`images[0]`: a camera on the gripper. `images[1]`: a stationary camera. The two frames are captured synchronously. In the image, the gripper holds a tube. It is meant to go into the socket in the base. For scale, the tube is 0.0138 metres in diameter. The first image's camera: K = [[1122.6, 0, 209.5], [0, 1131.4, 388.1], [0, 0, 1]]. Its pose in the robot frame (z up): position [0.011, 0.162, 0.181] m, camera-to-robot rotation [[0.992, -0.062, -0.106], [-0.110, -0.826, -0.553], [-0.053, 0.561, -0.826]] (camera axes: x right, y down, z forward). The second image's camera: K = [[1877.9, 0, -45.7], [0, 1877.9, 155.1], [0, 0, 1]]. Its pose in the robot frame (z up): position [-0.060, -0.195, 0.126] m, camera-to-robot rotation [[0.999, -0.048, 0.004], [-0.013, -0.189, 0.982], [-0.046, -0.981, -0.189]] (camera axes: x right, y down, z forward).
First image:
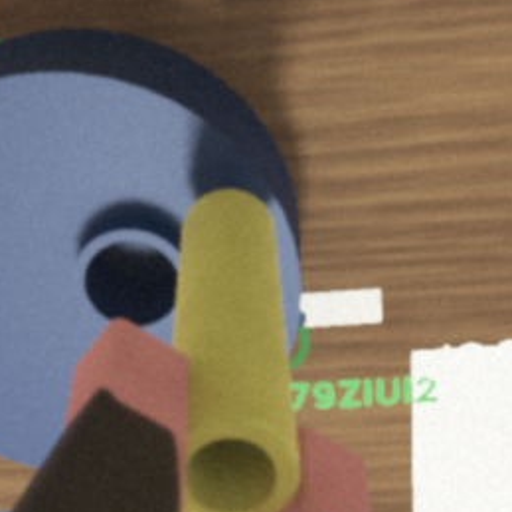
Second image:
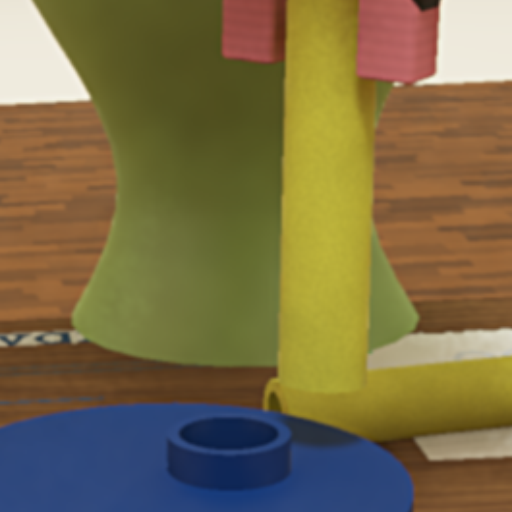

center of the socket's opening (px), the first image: [132, 284]
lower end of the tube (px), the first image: [228, 234]
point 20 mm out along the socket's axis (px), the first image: [116, 353]
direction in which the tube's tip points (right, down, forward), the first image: [0.01, -0.51, 0.86]
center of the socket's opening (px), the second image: [228, 433]
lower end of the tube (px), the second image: [322, 381]
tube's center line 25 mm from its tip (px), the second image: [326, 225]
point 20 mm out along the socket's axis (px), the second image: [226, 307]
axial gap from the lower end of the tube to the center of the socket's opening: 4.4 mm
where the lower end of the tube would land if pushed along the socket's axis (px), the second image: [322, 408]
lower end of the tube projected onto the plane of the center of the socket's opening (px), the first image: [230, 221]
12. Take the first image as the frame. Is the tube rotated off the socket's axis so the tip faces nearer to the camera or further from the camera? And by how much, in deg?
4° further
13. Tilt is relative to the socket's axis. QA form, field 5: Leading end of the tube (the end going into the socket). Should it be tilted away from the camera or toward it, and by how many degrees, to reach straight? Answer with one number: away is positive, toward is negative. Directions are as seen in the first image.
-4°
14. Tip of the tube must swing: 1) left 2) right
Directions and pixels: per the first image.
2
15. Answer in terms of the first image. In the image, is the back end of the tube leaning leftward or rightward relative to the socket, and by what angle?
Rightward, 2°
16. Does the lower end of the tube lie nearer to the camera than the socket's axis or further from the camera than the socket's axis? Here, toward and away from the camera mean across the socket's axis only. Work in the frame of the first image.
nearer
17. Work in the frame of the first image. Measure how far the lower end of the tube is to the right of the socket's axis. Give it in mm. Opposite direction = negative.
13.3
